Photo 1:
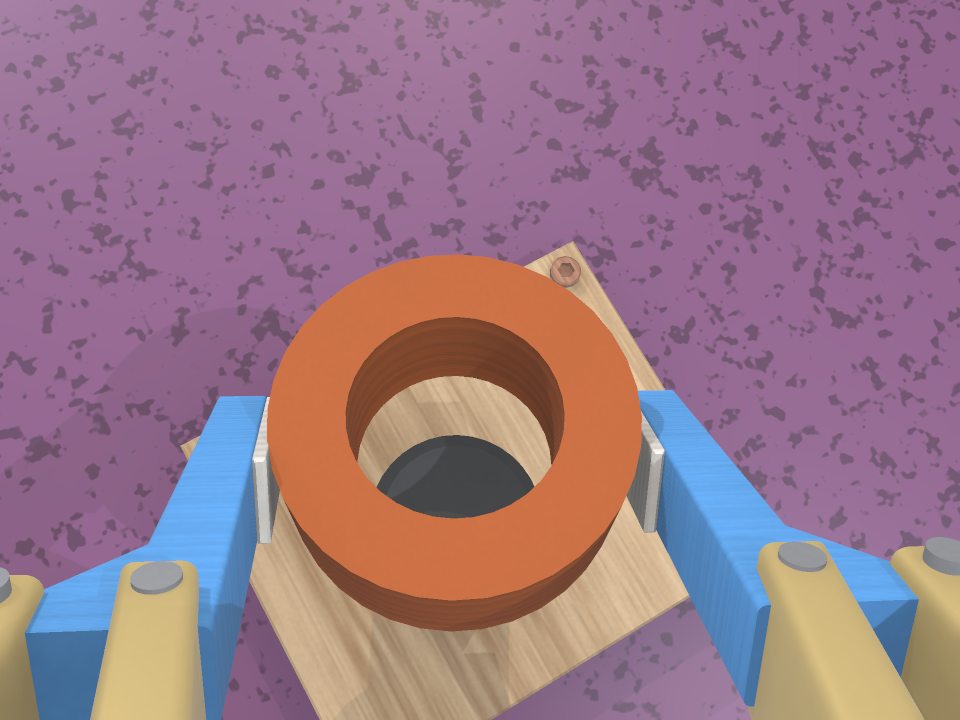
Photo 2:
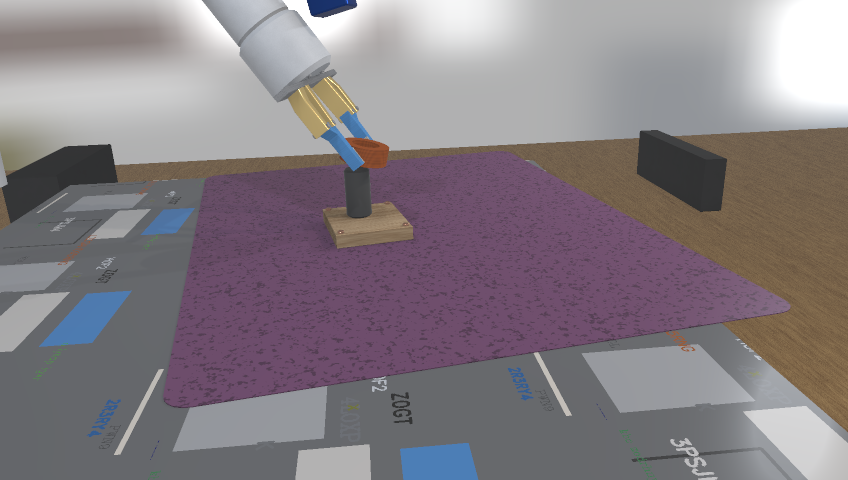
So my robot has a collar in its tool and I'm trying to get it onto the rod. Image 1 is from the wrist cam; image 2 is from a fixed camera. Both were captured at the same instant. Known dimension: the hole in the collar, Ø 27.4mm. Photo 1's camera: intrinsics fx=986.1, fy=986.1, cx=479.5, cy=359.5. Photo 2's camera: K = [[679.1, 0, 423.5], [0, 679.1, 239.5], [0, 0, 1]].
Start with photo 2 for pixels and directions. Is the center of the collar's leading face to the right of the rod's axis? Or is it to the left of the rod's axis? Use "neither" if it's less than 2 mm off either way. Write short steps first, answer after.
Leading end at (363, 161), rod at (356, 168)
Gap along the axis ≈ 7.0 mm
Pushed straight on, it lands at (363, 168)
Its miss has a component of 7.1 px to the right
Scale that way ≈ 1.01 px/mm
Offset = 7.1 / 1.01 = 7.0 mm
Answer: Right
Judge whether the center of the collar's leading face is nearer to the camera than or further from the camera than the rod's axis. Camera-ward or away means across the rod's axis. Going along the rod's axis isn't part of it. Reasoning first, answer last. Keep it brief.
Leading end at (363, 161), rod at (356, 168)
Gap along the axis ≈ 7.0 mm
Pushed straight on, it lands at (363, 168)
Its miss has a component of 0.4 px nearer to the camera
Scale that way ≈ 0.23 px/mm
Offset = 0.4 / 0.23 = 1.7 mm
Answer: Nearer
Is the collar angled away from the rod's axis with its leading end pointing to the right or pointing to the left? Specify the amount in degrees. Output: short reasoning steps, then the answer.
Leading end at (363, 161)
10 mm back along its center line: (364, 151)
If it were straight, that would be at (362, 151)
The difference has a component of 2.2 px to the right
At about 1.02 px/mm, that's 2.2 / 1.02 = 2.2 mm
Its back end leans asin(2.2 / 10) = 13° that way, so its leading end points to the left
Answer: Left, 13°
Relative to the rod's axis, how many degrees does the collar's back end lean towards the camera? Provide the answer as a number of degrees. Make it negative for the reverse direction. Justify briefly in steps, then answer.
If it were straight, the collar would be seen about 77° from end-on
It's seen about 76° from end-on
Its back end leans 77 - 76 = 1° nearer to the camera, so its leading end points further from the camera
Answer: +1
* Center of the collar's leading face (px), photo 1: (454, 463)
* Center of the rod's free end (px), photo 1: (456, 519)
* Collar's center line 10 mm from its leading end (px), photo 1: (455, 436)
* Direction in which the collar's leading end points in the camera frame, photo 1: [-0.03, 0.45, 0.89]
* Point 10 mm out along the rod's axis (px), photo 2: (355, 158)
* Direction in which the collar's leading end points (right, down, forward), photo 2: [-0.18, 0.92, 0.33]
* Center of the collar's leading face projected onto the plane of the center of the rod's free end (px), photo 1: (452, 470)
